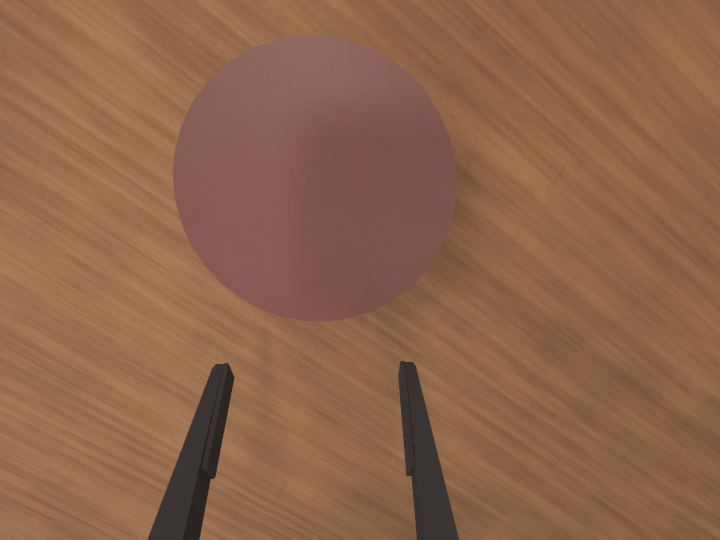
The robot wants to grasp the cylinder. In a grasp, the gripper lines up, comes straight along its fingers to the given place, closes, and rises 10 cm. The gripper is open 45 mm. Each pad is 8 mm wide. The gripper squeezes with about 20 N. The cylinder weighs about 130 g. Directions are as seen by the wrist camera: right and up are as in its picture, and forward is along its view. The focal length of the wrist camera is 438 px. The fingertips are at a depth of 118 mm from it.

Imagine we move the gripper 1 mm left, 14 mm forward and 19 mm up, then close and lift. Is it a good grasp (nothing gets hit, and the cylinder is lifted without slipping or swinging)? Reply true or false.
false

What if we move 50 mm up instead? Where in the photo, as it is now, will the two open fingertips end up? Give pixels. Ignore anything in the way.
(231, 185) and (399, 185)
